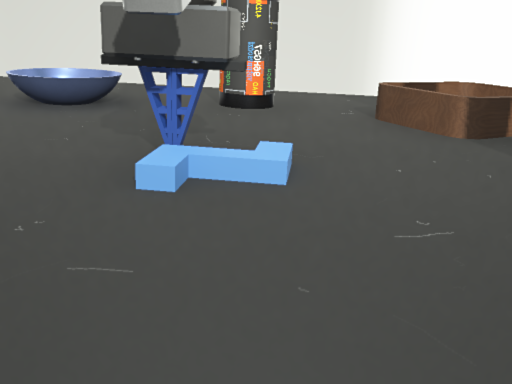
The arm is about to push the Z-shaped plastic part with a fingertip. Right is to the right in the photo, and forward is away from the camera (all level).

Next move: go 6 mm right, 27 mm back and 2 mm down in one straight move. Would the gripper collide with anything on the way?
Yes.
